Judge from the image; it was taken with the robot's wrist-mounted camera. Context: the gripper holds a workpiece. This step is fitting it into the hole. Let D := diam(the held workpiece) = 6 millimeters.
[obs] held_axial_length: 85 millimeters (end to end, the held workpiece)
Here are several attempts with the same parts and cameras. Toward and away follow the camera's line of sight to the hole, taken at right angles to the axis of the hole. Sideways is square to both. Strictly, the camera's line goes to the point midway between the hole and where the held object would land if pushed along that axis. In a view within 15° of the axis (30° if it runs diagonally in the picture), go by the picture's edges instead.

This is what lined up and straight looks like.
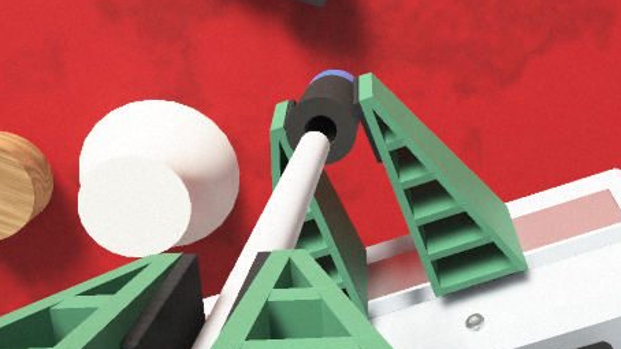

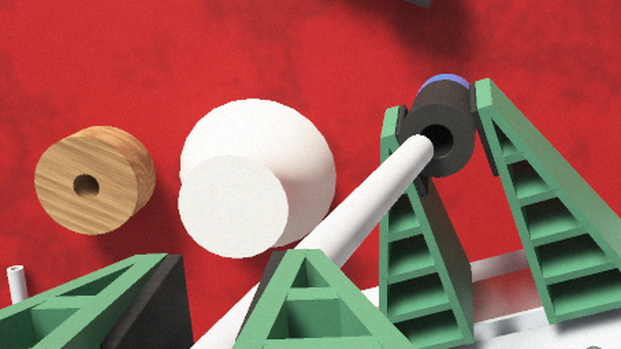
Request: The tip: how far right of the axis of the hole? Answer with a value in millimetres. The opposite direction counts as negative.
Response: -2.8
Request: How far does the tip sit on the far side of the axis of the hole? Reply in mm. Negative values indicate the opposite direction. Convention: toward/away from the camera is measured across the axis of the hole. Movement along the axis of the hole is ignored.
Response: 2.3
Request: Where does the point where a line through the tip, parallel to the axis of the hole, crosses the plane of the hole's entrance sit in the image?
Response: (419, 147)
